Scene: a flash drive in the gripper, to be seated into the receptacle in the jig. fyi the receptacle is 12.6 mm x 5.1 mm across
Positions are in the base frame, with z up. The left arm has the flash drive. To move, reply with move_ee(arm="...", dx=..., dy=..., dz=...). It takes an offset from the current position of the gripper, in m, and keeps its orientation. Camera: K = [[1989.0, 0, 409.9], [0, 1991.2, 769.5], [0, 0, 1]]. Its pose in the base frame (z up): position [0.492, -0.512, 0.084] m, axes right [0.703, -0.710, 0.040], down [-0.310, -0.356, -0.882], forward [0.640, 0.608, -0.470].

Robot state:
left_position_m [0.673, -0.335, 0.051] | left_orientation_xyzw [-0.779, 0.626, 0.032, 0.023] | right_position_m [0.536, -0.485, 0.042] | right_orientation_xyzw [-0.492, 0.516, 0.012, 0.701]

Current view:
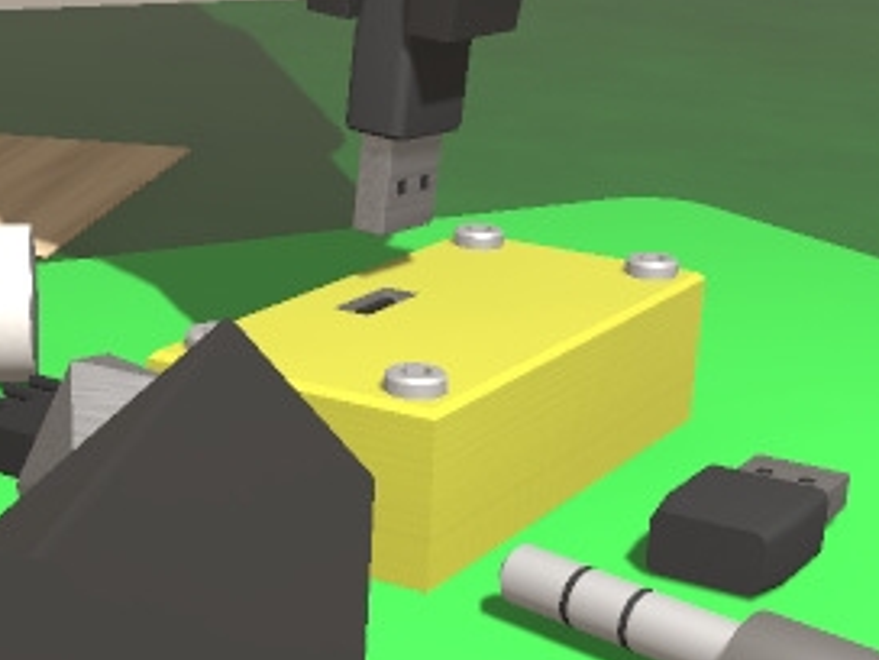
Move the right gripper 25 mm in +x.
move_ee(arm="right", dx=0.025, dy=0.000, dz=0.000)
